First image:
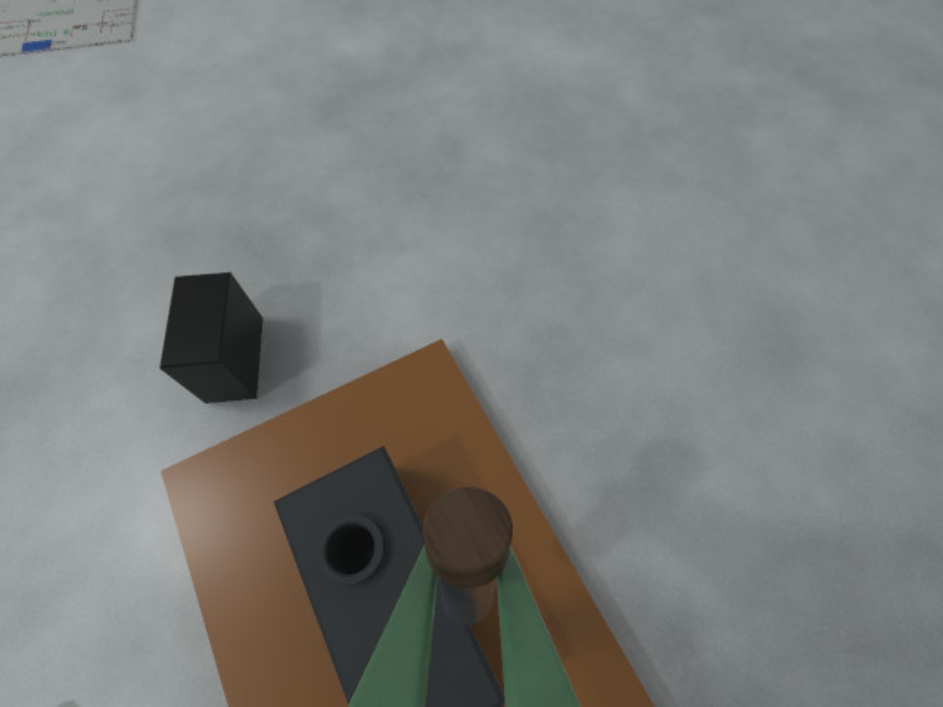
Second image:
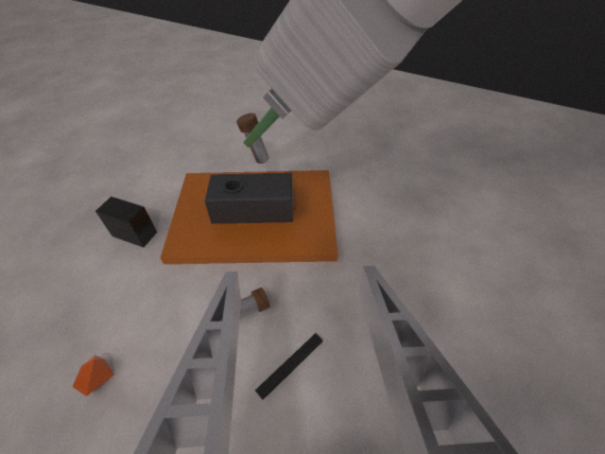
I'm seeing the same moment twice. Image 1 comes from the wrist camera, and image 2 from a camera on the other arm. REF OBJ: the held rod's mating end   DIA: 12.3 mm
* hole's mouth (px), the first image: [350, 548]
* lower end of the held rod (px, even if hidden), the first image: [466, 599]
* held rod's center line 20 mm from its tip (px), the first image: [467, 567]
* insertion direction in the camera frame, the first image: [-0.01, 0.43, 0.90]
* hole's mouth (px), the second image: [232, 184]
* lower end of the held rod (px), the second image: [263, 160]
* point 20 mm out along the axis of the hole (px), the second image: [228, 165]
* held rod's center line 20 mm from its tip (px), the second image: [254, 139]
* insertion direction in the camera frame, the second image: [0.02, 0.65, 0.76]
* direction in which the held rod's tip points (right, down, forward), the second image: [0.29, 0.72, 0.63]
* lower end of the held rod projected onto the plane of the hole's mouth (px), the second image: [263, 167]
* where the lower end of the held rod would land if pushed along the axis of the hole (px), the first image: [466, 599]

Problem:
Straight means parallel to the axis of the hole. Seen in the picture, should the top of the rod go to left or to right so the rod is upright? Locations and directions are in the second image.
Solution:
right

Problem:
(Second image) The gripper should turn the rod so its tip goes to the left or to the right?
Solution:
So the tip goes to the left.

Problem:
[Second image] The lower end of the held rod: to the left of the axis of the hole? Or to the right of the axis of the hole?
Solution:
right

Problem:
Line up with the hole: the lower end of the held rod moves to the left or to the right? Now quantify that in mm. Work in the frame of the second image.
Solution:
28.8 mm left

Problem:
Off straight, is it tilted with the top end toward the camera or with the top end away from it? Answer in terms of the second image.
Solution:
Top away

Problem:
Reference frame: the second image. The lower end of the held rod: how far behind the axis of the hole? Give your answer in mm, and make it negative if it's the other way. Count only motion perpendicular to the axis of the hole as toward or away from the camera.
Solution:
16.2

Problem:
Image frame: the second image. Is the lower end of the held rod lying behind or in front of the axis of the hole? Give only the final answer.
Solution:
behind
